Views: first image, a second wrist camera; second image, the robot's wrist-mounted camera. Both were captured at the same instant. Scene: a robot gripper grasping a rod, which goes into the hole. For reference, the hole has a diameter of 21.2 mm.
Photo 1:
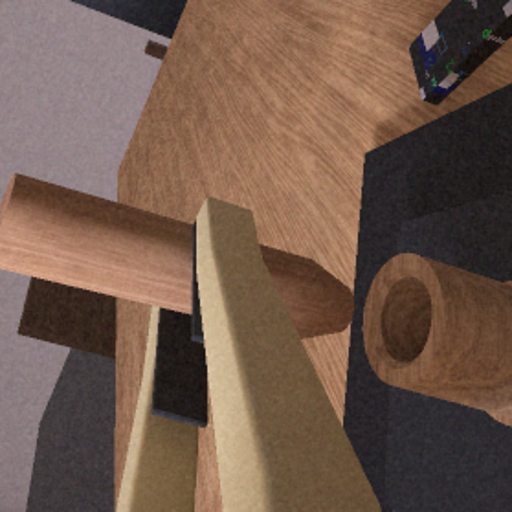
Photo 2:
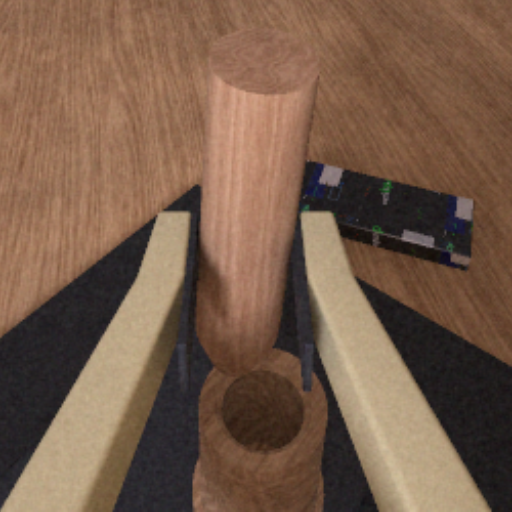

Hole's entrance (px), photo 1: (399, 316)
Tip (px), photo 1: (339, 308)
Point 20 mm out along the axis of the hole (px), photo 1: (332, 296)
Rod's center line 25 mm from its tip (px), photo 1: (259, 286)
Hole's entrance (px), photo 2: (263, 404)
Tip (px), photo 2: (234, 352)
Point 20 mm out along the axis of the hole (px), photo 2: (266, 352)
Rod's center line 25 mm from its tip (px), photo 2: (240, 291)
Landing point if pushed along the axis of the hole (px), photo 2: (233, 382)
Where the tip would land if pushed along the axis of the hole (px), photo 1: (377, 319)
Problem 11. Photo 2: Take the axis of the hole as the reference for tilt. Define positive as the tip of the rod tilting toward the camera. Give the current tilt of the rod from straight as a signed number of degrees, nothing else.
-5
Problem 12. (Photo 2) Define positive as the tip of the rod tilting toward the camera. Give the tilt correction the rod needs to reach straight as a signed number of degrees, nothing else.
5
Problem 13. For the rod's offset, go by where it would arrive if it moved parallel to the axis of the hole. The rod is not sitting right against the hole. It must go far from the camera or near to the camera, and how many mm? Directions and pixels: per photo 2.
Near to the camera, by 5.3 mm.
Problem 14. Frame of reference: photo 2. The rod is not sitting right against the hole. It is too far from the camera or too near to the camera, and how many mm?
Too far from the camera, by 5.3 mm.
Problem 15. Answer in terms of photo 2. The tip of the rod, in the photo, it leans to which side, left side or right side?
left
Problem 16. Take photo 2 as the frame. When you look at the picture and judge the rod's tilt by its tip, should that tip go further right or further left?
The tip should go further right.
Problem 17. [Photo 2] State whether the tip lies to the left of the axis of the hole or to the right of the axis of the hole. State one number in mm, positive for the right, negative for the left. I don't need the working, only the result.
-8.0
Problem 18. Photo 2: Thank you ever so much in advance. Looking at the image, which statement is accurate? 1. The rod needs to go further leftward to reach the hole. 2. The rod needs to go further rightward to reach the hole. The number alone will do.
2
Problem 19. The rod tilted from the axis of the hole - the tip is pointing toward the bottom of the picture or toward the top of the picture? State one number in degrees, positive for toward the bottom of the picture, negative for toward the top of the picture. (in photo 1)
-1
